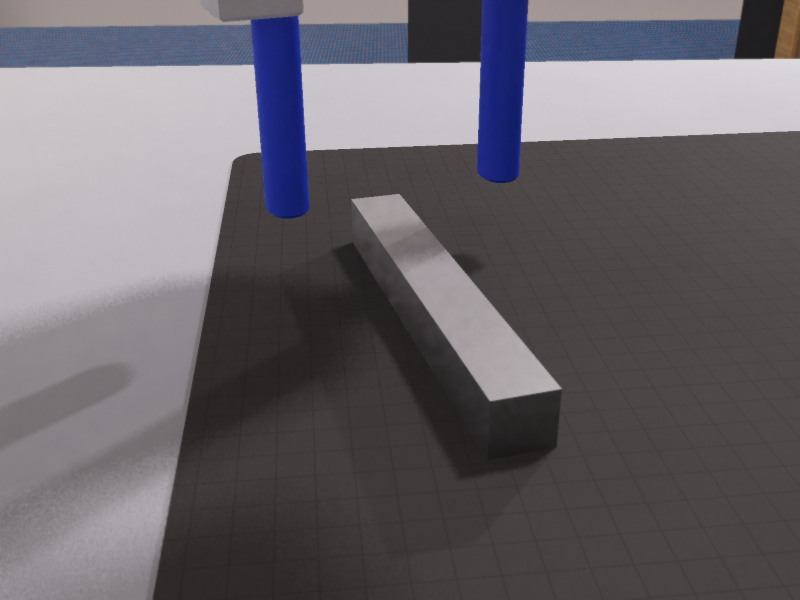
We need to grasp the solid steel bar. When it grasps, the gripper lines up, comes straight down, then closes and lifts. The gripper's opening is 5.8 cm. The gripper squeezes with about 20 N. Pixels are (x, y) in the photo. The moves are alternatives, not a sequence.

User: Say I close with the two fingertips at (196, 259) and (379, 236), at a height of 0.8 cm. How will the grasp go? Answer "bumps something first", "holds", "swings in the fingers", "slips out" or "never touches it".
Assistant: bumps something first

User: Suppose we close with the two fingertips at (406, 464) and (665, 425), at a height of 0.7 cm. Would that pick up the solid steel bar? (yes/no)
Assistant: no

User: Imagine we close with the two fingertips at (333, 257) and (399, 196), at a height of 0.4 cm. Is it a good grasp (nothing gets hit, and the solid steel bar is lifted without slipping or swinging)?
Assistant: No.

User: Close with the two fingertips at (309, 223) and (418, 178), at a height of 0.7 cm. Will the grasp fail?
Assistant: Yes.

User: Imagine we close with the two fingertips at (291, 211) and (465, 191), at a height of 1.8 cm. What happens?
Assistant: The fingers miss it, and close on air.

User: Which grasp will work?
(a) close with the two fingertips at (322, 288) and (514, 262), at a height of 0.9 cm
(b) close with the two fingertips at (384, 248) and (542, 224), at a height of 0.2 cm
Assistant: (a)
